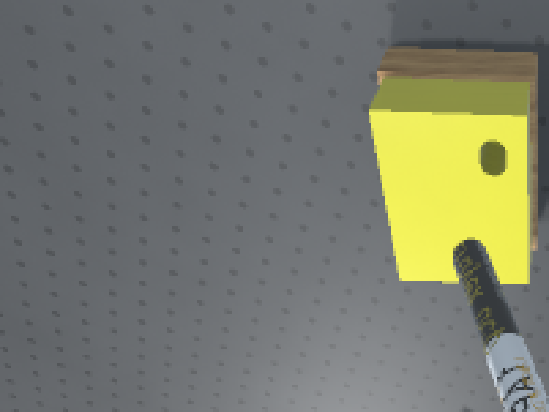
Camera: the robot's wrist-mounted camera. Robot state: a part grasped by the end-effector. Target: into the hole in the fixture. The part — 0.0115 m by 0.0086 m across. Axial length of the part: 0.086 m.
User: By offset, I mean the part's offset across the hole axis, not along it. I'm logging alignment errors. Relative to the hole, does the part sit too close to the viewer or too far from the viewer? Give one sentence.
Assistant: It sits too close to the viewer.
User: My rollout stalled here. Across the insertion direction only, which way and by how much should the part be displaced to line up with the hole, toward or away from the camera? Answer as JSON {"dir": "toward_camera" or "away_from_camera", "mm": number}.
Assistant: {"dir": "away_from_camera", "mm": 8.9}
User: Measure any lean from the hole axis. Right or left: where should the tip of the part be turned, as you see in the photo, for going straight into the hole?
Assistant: right
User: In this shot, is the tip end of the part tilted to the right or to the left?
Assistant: It's tilted to the left.
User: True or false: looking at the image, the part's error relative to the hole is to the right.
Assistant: False
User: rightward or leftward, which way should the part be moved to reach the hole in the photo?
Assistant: rightward
